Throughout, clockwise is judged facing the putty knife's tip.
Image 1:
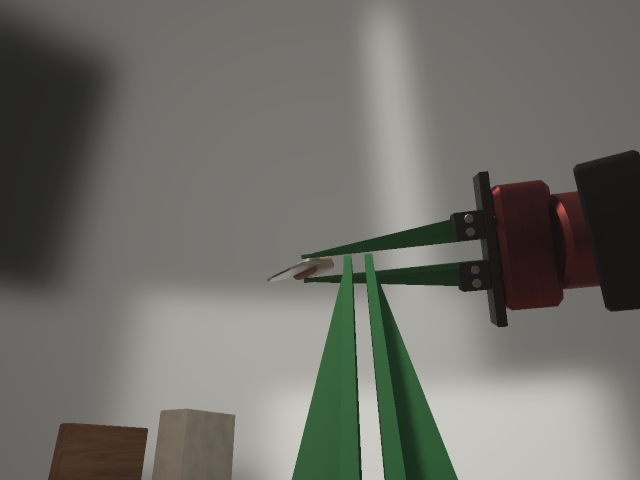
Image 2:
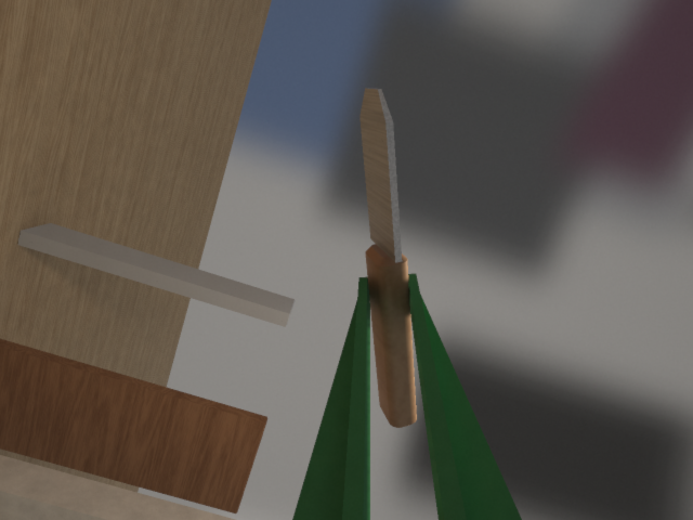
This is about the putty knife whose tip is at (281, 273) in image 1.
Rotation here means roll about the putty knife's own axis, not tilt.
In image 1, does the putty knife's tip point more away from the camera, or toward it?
Toward
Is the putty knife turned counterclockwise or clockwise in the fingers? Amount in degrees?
Counterclockwise, 19°
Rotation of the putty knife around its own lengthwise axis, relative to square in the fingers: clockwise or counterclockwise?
Counterclockwise
